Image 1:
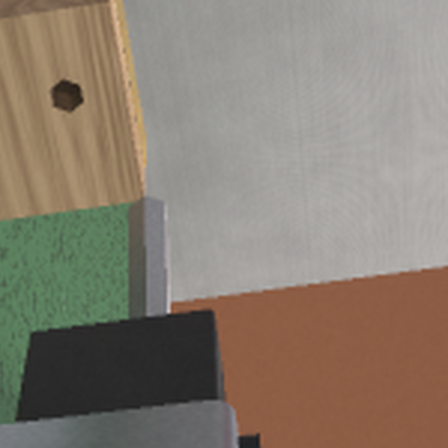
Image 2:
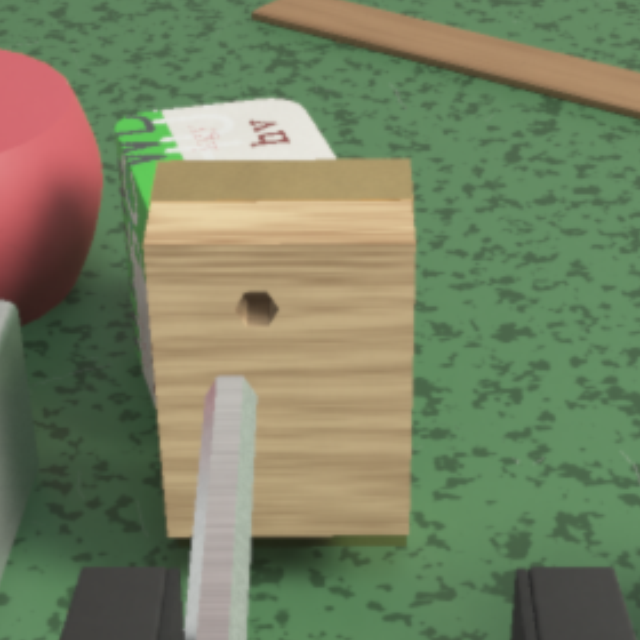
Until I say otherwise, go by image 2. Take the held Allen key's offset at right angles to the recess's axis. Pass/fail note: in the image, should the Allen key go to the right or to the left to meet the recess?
To the right
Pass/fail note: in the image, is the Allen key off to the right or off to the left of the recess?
Off to the left
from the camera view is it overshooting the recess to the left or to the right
to the left
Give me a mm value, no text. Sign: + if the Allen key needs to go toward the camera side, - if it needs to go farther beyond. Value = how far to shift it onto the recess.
-13
